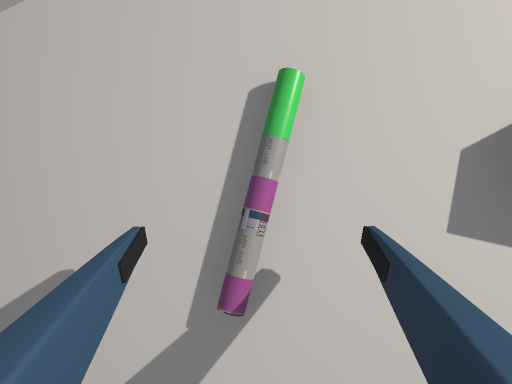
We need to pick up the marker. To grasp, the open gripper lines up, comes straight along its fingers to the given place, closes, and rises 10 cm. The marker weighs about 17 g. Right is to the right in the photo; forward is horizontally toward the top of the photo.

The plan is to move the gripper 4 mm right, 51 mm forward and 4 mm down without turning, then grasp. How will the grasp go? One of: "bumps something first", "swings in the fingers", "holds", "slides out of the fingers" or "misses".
misses

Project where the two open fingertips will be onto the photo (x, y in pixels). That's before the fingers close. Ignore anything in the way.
(160, 134) and (364, 134)

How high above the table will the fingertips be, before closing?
27 mm

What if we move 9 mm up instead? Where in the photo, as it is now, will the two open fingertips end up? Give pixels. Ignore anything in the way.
(139, 235) and (368, 235)
